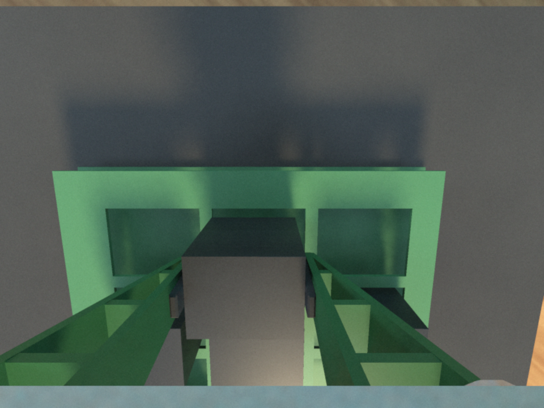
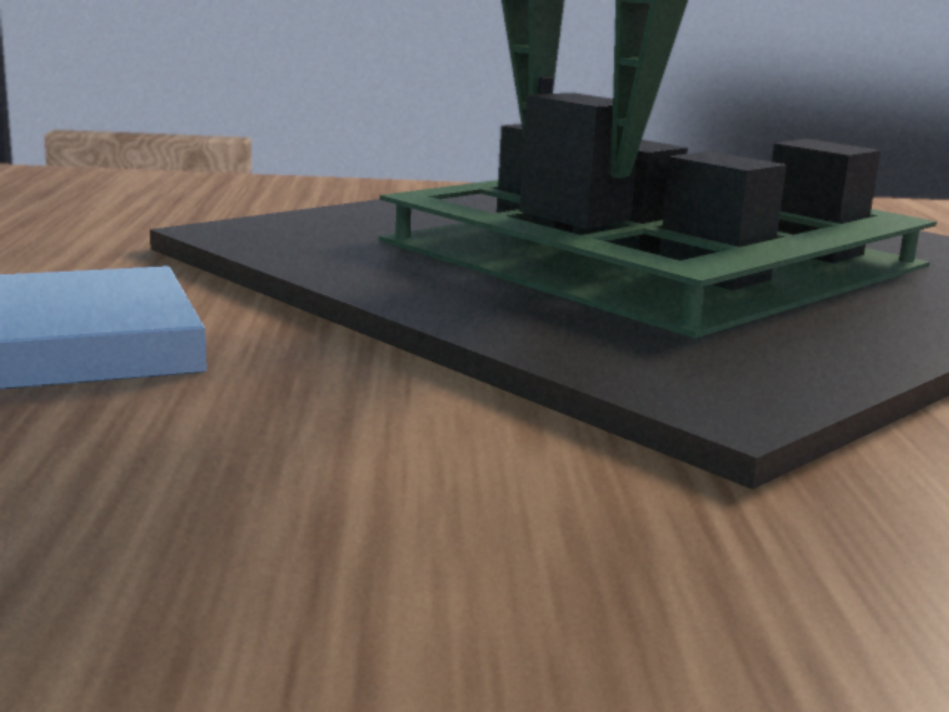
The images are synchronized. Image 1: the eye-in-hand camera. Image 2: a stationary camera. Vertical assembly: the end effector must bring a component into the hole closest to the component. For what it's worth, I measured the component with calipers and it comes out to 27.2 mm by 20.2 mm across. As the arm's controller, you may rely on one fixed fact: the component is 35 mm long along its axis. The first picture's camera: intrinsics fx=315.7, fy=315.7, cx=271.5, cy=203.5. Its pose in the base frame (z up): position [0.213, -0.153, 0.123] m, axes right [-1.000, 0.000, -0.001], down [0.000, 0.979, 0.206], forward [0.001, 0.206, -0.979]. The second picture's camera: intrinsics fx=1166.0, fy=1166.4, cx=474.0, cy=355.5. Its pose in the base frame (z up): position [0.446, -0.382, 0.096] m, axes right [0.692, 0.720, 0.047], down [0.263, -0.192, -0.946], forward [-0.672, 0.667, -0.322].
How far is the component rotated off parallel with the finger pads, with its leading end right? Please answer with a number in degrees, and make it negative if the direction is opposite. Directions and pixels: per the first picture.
0
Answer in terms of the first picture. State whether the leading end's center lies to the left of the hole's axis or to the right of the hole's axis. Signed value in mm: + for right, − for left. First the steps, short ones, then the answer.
Leading end at (253, 246), hole at (259, 243)
Gap along the axis ≈ 1.7 mm
Pushed straight in, it lands at (254, 245)
Its miss has a component of 4.7 px left
Scale that way ≈ 2.97 px/mm
Offset = 4.7 / 2.97 = 1.6 mm
Final answer: -1.6
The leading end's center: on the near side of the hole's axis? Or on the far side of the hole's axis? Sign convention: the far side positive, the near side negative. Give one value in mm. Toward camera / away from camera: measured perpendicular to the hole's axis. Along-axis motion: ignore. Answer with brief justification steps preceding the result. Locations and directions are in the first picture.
The first picture: leading end at (253, 246), hole at (259, 243)
The second picture: leading end at (574, 216), hole at (568, 220)
Let g be the gap along the axis, d the offset away from the first picture's camera, and s the offset to the right in the first picture
s ≈ -1.6 mm
In the first picture it looks 1.3 mm out along the axis: 0.33 g + 0.94 d + 0.02 s = 1.3
In the second picture it looks 1.5 mm out along the axis: 0.98 g + 0.13 d + 0.16 s = 1.5
Solving: g = 1.7 mm, d = 0.8 mm
Final answer: 0.8
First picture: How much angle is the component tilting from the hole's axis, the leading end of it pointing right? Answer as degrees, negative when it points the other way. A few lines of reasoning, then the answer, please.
Leading end at (253, 246)
30 mm back along its center line: (246, 289)
If it were straight, that would be at (246, 289)
The difference has a component of 0.3 px left
At about 4.18 px/mm, that's 0.3 / 4.18 = 0.1 mm
Its back end leans asin(0.1 / 30) = 0° that way
Final answer: 0
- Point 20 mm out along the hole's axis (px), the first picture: (256, 267)
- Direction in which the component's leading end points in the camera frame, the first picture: [0.00, -0.21, 0.98]
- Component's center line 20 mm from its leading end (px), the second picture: (579, 149)
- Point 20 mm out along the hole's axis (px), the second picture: (573, 154)
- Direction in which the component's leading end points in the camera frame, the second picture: [-0.05, 0.94, 0.32]
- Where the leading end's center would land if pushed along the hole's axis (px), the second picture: (574, 221)
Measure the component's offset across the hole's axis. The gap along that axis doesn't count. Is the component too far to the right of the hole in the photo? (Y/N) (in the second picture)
Y
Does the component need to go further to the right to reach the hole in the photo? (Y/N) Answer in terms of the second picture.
N
